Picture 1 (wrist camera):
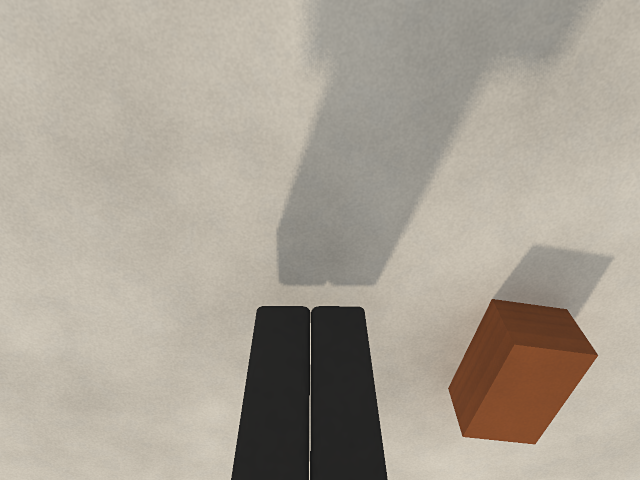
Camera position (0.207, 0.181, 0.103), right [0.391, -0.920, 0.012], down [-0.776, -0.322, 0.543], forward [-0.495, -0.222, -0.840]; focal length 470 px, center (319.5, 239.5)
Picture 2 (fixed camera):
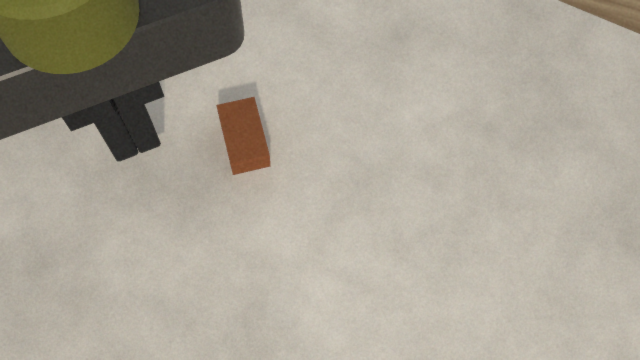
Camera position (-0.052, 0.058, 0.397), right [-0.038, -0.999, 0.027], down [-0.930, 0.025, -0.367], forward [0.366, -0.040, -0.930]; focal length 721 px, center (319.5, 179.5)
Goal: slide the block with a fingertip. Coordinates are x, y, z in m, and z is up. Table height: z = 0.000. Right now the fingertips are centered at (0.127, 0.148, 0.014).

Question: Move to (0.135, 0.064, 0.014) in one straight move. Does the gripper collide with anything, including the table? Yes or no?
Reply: Yes

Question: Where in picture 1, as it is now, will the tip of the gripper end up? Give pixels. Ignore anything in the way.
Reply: (592, 395)

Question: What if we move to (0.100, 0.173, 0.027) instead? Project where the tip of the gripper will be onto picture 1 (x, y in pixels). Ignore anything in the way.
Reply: (177, 417)
